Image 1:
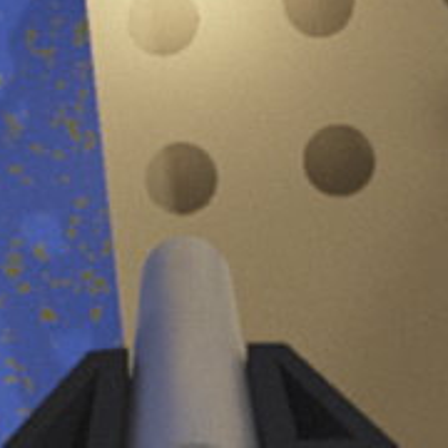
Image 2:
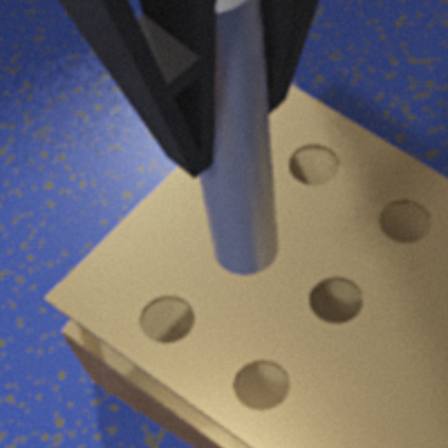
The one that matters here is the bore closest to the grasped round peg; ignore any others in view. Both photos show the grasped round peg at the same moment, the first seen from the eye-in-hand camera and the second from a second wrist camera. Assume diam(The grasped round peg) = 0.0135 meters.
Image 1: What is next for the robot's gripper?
It's lined up and straight, so push it straight in.
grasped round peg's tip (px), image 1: (185,283)
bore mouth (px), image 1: (181,178)
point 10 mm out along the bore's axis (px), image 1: (182,191)
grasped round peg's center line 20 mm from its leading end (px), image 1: (187,337)
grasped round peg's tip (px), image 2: (245,247)
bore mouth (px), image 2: (261,385)
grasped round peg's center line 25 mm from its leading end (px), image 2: (234,159)
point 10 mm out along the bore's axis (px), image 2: (259,367)
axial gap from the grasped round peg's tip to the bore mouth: 61.0 mm
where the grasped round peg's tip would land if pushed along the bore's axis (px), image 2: (262,385)
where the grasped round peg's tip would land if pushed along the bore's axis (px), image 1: (181,179)

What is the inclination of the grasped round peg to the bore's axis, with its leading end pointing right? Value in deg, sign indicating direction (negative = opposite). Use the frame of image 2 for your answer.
0.5
